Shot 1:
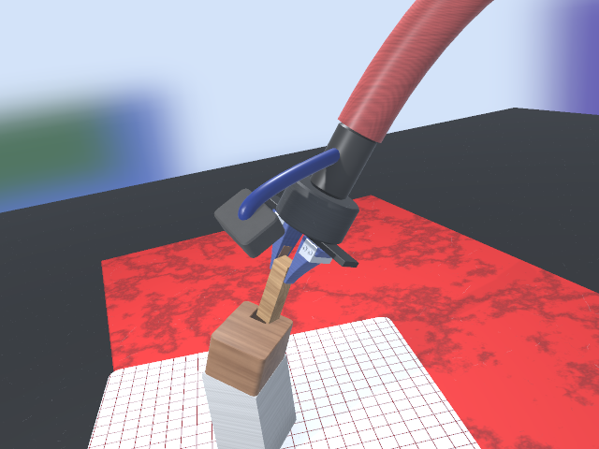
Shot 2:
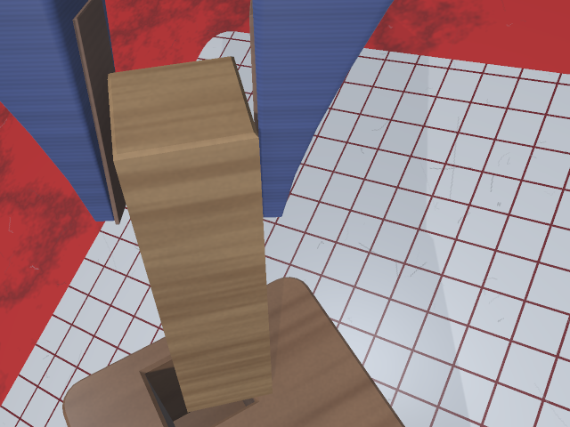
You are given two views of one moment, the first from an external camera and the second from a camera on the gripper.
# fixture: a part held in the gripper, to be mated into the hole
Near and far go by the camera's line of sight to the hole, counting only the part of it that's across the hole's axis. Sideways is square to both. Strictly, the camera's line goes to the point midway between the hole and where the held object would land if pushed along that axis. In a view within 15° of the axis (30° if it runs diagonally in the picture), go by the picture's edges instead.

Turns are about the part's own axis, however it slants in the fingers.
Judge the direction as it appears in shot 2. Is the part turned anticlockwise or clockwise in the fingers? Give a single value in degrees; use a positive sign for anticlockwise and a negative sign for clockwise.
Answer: 12
